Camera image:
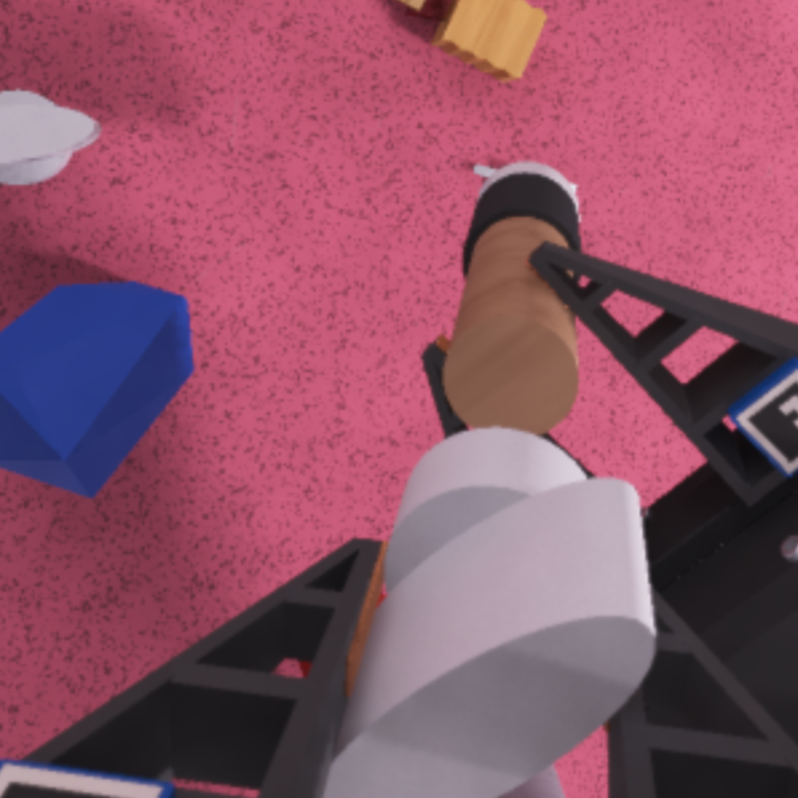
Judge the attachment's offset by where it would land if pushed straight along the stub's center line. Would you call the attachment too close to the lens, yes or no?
No
